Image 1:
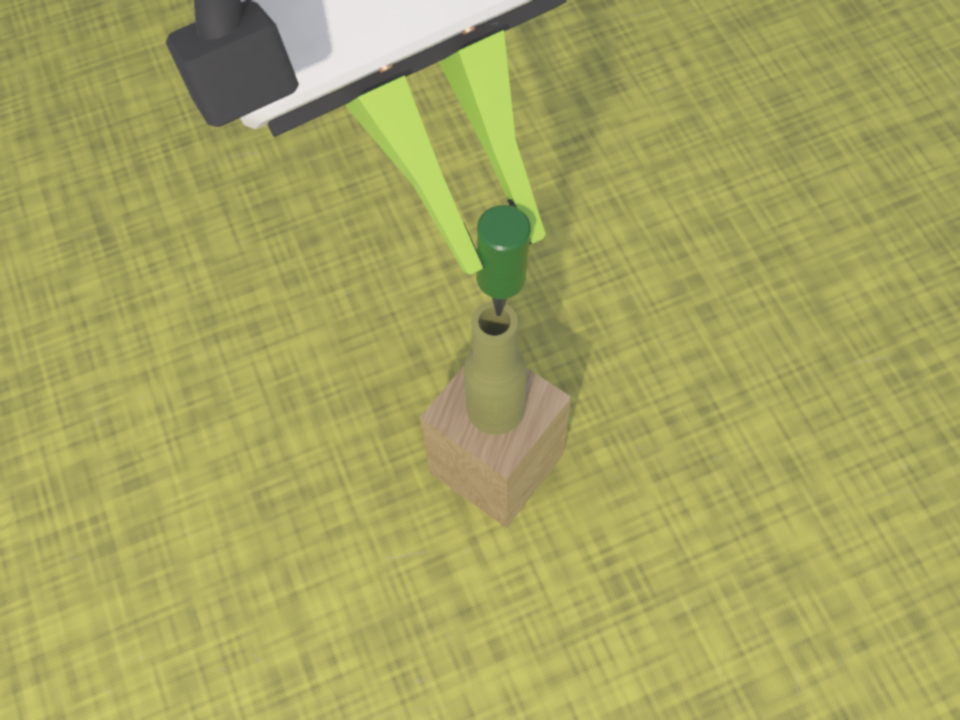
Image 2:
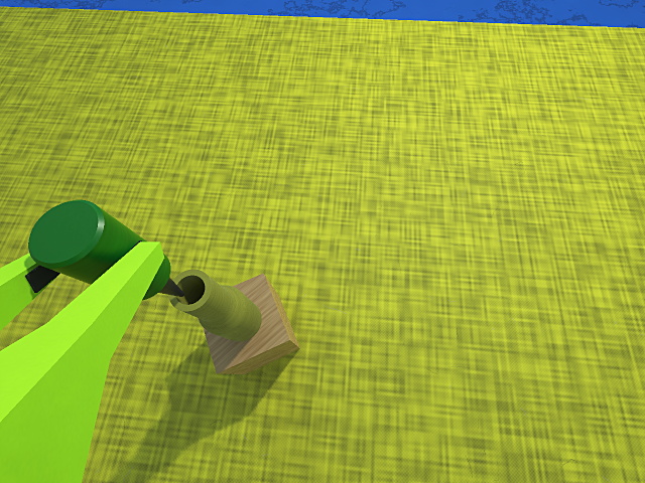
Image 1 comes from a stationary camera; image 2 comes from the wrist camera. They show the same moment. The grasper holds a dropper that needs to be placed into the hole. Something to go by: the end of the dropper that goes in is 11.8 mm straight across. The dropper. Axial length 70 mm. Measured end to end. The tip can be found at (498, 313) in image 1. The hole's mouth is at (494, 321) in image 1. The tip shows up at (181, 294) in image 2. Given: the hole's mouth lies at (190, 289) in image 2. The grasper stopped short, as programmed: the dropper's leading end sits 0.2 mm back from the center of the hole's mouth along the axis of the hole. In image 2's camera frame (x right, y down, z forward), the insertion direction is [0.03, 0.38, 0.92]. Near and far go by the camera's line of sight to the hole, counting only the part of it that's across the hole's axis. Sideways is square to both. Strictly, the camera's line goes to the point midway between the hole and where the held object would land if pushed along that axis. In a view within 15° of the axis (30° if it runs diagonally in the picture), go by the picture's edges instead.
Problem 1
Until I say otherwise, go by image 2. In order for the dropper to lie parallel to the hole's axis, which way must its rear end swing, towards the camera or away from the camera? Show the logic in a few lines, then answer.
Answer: Tip at (181, 294)
50 mm back along its center line: (112, 257)
If it were straight, that would be at (116, 259)
The difference has a component of 4.5 px away from the camera
At about 2.63 px/mm, that's 4.5 / 2.63 = 1.7 mm
Its rear end leans asin(1.7 / 50) = 2° that way, so its tip points towards the camera
So: Towards

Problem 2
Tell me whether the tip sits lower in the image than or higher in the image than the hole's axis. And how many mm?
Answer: Lower, 3.6 mm

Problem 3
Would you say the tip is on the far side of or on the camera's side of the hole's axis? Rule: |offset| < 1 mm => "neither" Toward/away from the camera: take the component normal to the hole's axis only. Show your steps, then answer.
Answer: Image 2: tip at (181, 294), hole at (190, 289)
Image 1: tip at (498, 313), hole at (494, 321)
Let g be the gap along the axis, d the offset away from image 2's camera, and s the offset downward in image 2
s ≈ 3.6 mm
In image 2 it looks 1.7 mm out along the axis: 0.46 g + 0.89 d - 0.02 s = 1.7
In image 1 it looks 1.9 mm across the axis (right is positive): 1.0 d - 0.01 s = 1.9
Solving: g = 0.1 mm, d = 1.9 mm
So: Far side

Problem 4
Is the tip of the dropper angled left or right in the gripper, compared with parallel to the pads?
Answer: Right
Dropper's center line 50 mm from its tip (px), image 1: (502, 254)
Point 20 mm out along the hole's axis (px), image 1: (494, 299)
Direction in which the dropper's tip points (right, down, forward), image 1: [-0.01, 0.43, 0.90]
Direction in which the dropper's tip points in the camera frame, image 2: [0.06, 0.40, 0.92]
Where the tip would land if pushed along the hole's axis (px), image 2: (182, 294)
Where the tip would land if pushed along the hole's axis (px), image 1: (498, 314)
